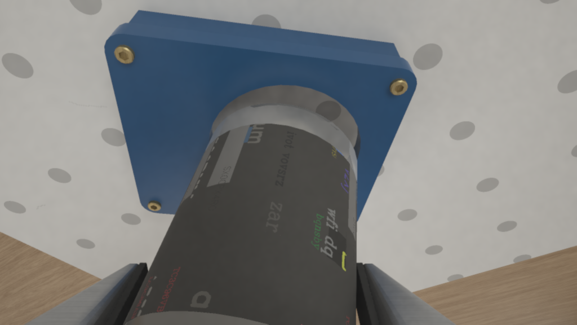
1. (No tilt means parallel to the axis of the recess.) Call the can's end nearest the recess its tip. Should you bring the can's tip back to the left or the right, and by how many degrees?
The left, 8°

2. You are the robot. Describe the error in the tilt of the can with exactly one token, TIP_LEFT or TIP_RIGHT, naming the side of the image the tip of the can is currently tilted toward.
TIP_RIGHT
